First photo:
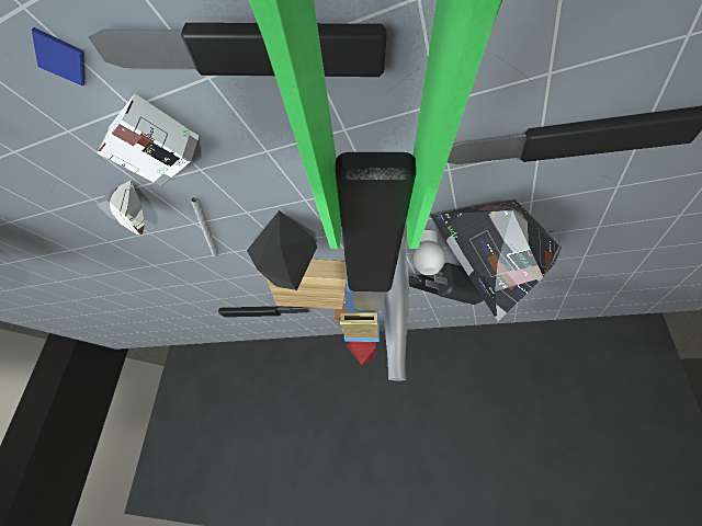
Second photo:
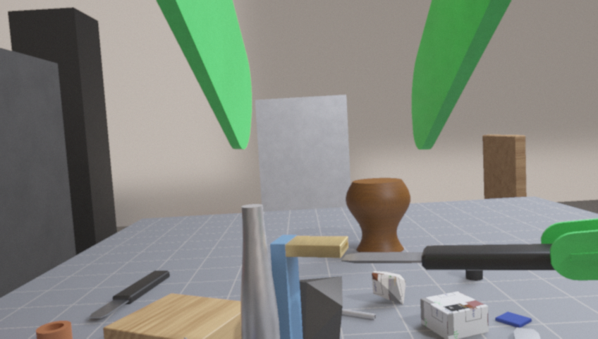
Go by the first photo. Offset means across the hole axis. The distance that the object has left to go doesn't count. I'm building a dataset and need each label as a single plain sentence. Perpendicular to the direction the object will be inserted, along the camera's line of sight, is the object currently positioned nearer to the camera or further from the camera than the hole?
It is positioned further from the camera.
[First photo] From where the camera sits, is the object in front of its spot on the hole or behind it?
behind
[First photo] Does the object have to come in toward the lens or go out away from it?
in
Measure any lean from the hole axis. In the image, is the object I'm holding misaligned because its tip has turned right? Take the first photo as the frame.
No
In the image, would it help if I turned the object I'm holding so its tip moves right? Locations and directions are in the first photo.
Yes
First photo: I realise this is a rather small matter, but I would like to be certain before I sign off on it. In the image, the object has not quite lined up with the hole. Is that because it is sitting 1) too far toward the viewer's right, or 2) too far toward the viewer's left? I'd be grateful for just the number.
1
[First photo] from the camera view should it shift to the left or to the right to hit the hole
to the left
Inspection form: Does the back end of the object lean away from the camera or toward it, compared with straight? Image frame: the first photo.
The back end leans 2.6° toward the camera.
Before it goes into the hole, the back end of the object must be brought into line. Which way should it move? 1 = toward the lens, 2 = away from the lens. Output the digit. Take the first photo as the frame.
2
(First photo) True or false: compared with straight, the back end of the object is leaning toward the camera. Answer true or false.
true
